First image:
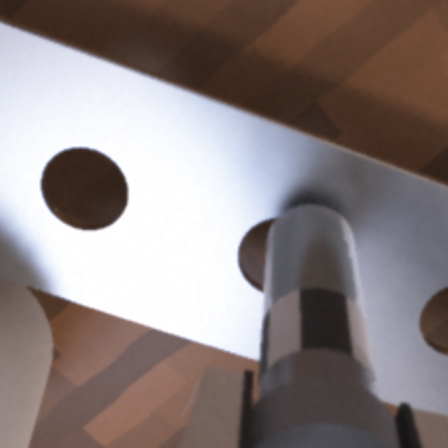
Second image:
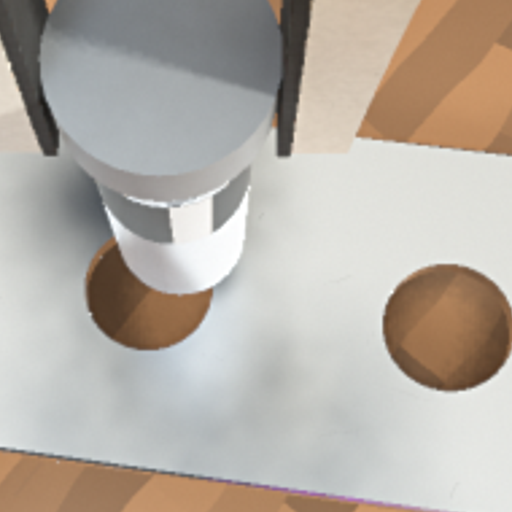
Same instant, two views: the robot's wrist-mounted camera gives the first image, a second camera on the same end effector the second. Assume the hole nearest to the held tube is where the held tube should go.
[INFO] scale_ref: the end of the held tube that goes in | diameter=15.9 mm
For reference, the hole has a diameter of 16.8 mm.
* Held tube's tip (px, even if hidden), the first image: (309, 241)
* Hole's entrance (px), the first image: (280, 257)
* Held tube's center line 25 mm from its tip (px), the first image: (313, 315)
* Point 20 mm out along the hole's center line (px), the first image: (279, 306)
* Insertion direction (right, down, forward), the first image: [0.02, -0.43, 0.90]
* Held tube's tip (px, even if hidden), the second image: (180, 234)
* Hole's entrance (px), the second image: (148, 287)
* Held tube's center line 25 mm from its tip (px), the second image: (174, 181)
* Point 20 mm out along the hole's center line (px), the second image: (137, 241)
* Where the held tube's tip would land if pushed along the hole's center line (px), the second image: (181, 242)
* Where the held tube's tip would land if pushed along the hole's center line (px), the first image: (309, 234)
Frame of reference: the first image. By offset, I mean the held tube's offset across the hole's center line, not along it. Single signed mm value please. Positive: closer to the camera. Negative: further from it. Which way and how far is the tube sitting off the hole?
5
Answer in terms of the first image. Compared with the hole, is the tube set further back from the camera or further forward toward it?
Further forward
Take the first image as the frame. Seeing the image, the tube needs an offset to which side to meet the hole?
The left
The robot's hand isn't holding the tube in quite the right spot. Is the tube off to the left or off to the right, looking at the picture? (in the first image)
It's off to the right.
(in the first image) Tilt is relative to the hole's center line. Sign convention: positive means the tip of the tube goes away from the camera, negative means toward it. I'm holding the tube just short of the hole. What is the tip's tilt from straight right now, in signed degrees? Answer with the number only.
-5
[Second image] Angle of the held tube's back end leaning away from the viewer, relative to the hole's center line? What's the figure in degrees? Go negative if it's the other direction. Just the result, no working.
-5
